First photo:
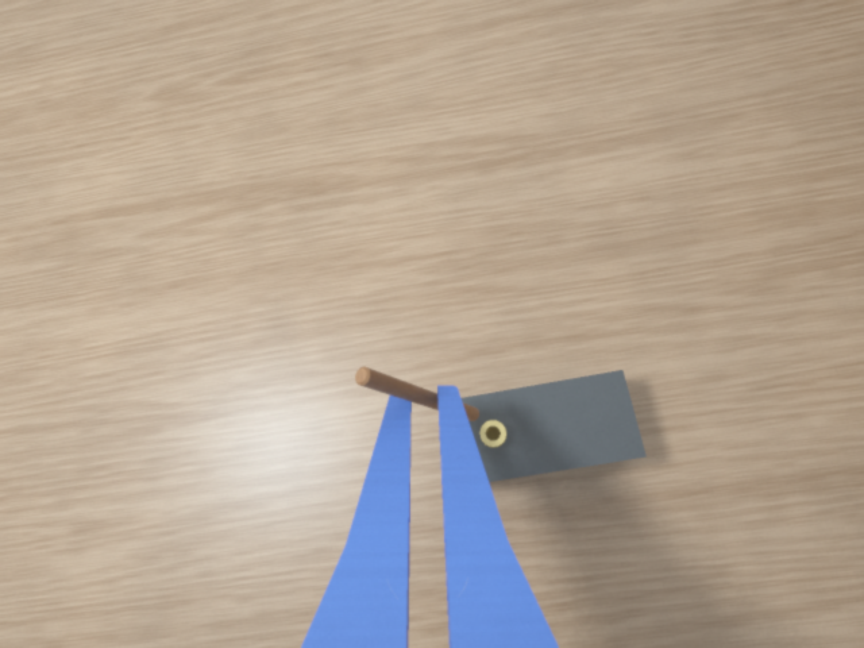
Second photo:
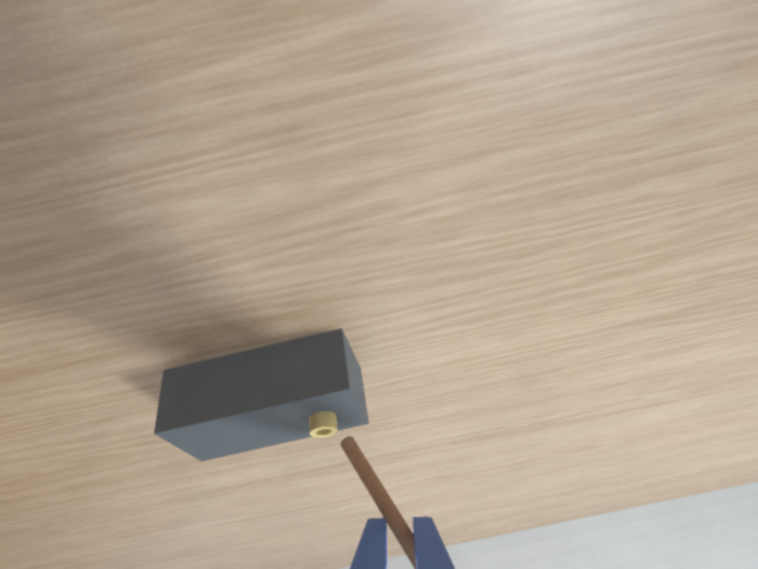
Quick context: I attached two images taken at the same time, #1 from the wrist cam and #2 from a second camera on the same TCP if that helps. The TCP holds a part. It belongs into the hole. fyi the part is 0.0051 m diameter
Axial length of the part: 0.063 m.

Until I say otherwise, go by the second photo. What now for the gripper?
Tilt the part's rear end 25 degrees left and 3 degrees closer to the camera, pivoting on its tip. Shift the part 7.0 mm left and 6.2 mm closer to the camera. Then push it straight in.
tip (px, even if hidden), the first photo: (473, 414)
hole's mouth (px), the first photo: (493, 433)
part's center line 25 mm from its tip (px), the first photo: (437, 401)
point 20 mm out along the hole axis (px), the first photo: (492, 428)
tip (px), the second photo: (345, 439)
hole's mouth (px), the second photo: (323, 432)
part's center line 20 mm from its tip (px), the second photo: (377, 491)
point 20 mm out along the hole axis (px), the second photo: (329, 495)
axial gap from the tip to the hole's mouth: 1.2 mm
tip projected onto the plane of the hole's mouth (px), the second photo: (345, 435)
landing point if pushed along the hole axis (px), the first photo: (474, 414)
